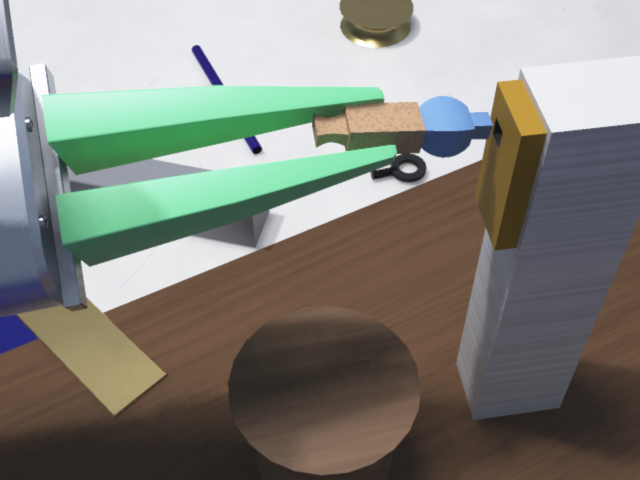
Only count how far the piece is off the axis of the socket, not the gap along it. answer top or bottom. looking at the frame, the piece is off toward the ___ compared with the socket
top
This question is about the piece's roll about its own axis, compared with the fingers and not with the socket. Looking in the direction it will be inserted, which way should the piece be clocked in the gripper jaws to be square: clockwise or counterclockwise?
Clockwise
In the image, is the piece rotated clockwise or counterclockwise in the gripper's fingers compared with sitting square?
counterclockwise
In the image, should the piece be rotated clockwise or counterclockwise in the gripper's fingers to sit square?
clockwise
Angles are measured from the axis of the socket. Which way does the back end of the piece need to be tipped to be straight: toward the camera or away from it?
The back end needs to be tipped away from the camera.
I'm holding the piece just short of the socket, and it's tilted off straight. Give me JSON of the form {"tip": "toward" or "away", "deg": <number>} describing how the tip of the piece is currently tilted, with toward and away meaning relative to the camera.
{"tip": "away", "deg": 2.9}
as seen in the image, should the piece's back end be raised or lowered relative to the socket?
it should be lowered.
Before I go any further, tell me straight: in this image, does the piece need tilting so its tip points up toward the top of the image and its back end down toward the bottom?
Yes
